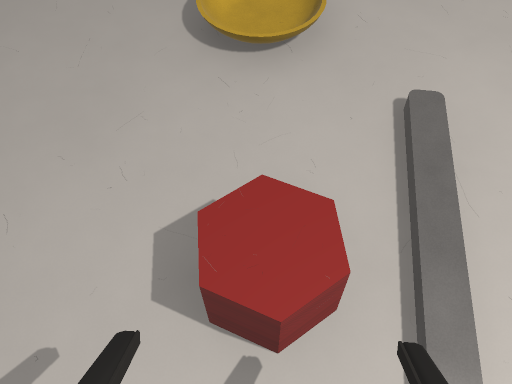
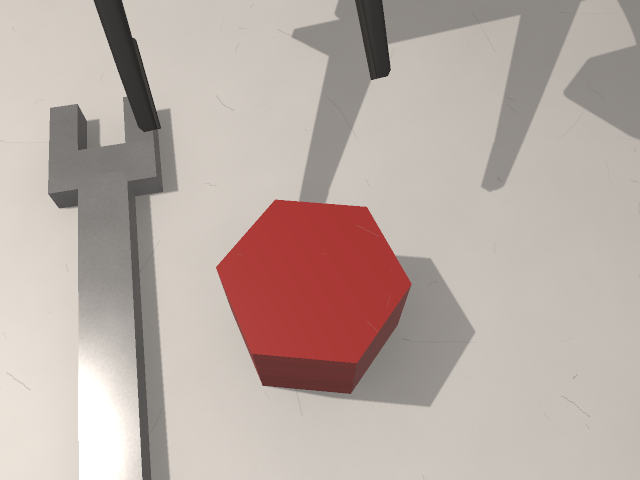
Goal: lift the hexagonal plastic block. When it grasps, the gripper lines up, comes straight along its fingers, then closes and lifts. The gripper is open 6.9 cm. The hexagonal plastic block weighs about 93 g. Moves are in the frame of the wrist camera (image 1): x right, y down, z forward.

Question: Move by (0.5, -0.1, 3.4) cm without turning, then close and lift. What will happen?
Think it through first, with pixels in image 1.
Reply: Open fingertips: (179, 300) and (380, 308)
Their height above the table: 4.2 cm
Way in: clear.
Between the pads: nothing. They close 0.2 cm to the side of it.
Answer: The fingers miss it, and close on air.

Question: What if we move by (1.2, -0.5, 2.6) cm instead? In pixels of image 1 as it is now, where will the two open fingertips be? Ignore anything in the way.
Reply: (198, 294) and (410, 302)
